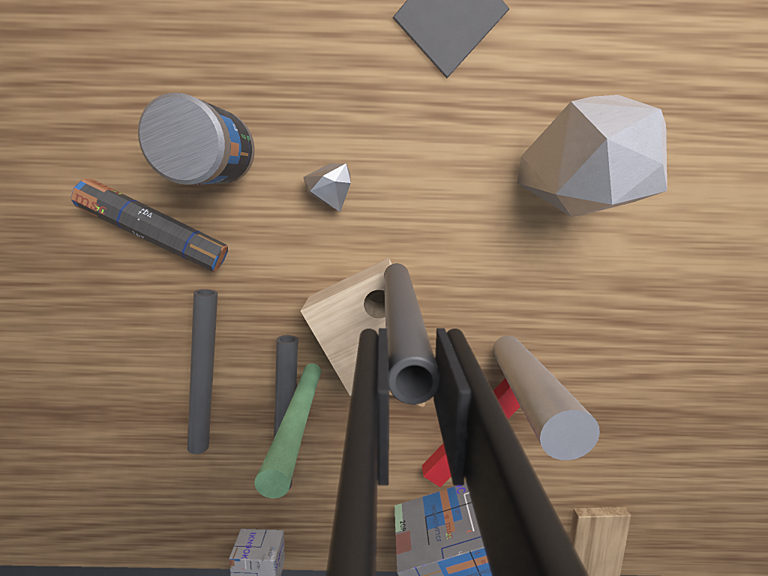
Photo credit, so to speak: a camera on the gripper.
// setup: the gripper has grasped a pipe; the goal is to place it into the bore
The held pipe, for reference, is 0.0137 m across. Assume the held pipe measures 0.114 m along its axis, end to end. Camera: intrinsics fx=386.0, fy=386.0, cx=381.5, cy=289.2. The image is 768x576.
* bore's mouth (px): [378, 304]
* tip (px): [396, 275]
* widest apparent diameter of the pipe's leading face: 25 px
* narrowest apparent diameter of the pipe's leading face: 24 px
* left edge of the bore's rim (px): [363, 305]
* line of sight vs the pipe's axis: 14.0 deg
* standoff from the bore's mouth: 2 mm
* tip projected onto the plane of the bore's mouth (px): [396, 274]
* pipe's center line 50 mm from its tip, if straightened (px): [400, 305]

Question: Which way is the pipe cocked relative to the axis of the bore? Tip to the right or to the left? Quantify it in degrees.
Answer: left, 0.2 deg

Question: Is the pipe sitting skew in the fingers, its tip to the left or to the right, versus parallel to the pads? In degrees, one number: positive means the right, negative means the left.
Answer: -0.2

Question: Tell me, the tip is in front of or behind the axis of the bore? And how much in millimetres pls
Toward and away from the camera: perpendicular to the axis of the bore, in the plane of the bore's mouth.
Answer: in front, 17 mm

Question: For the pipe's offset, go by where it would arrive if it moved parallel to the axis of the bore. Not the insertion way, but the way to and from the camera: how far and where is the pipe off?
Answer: 17 mm too close to the camera

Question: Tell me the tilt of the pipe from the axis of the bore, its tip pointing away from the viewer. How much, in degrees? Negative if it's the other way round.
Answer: 0.4

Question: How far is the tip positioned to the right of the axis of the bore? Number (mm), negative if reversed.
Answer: 10

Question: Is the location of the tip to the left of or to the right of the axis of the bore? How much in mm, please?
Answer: right, 10 mm
